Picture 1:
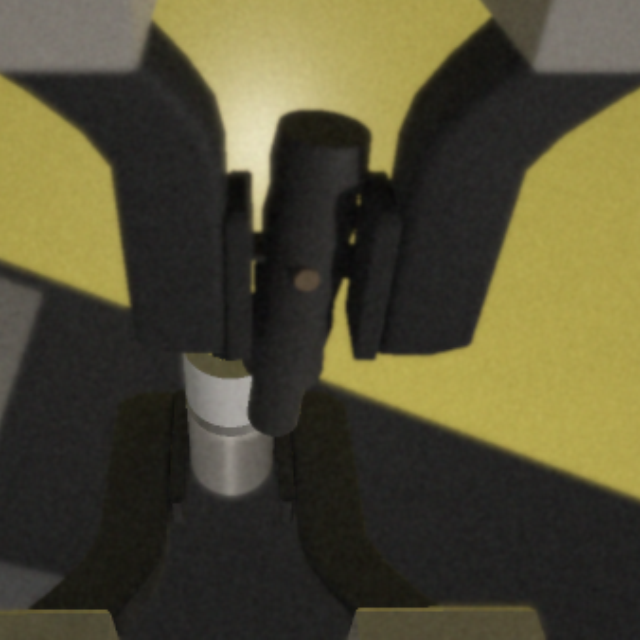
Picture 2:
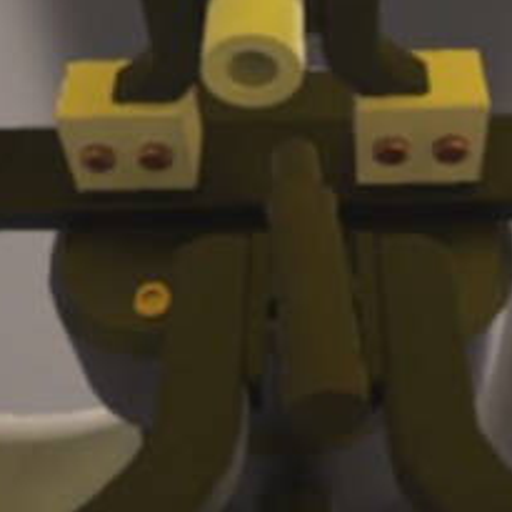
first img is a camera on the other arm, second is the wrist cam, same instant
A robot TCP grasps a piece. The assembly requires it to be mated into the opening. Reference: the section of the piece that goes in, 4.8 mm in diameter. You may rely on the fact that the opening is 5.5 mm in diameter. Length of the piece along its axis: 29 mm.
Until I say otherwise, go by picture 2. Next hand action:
Swing the piece's tail end 5.2 deg left and 6.6 deg farther from the camera, pivoting on its leading end. Move the piece 4.7 mm left and 10.6 mm closer to the camera. Then guide it straight in.
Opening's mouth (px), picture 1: (230, 339)
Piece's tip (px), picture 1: (272, 416)
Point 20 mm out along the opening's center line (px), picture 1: (229, 188)
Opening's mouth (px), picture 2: (252, 71)
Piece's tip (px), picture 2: (293, 154)
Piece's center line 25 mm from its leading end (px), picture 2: (321, 365)
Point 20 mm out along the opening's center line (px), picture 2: (242, 241)
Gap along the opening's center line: 1.8 mm
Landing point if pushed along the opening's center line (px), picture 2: (293, 141)
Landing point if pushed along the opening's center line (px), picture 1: (271, 428)
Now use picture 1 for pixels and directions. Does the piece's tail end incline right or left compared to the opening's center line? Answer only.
Right
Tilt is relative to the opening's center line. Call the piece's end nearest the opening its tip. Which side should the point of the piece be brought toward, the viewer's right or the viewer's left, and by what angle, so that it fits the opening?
The viewer's right, 5.5°
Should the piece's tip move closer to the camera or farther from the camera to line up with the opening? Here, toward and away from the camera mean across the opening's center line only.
Farther
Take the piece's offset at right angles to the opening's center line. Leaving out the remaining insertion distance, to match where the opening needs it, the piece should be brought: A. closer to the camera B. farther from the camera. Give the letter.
B
